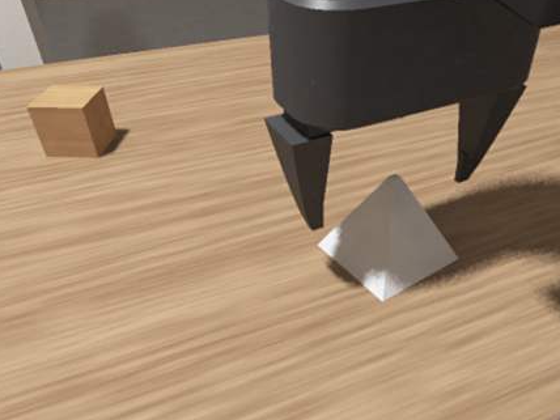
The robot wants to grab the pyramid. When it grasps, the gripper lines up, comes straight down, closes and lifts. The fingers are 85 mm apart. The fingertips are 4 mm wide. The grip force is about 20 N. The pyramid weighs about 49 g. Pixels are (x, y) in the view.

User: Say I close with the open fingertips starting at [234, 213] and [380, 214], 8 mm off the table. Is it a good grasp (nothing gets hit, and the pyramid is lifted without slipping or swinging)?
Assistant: No.
